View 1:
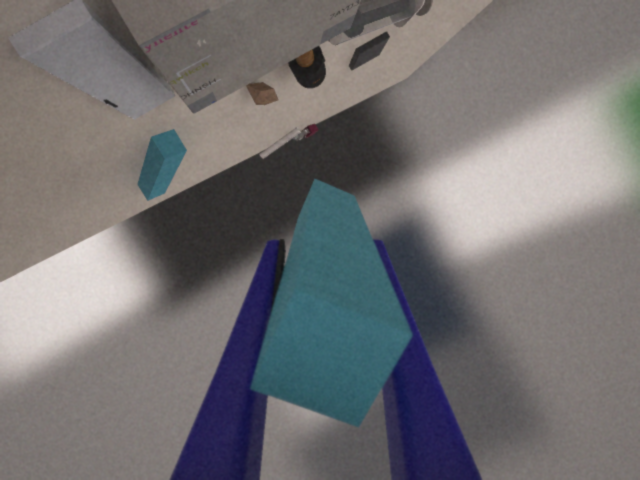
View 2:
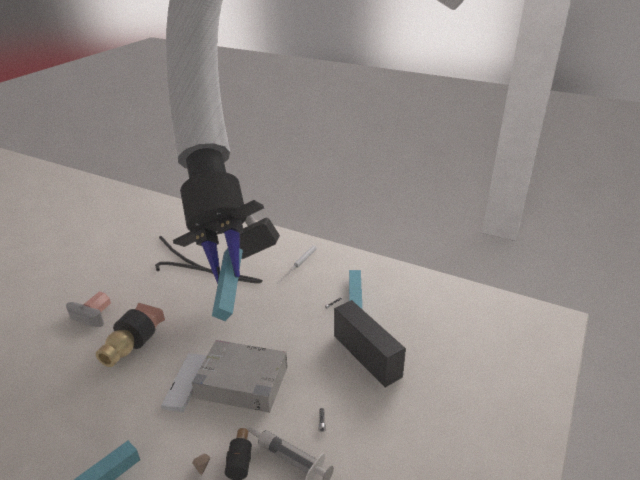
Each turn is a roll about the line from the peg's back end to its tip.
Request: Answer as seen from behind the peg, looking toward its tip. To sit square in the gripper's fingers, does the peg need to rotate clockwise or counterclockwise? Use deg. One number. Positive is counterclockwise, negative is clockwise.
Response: 24
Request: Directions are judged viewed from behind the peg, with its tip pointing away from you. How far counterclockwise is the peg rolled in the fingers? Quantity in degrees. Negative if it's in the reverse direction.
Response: -24
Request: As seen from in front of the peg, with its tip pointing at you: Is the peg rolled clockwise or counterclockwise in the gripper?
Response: counterclockwise
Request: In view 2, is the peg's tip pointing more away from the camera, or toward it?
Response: toward
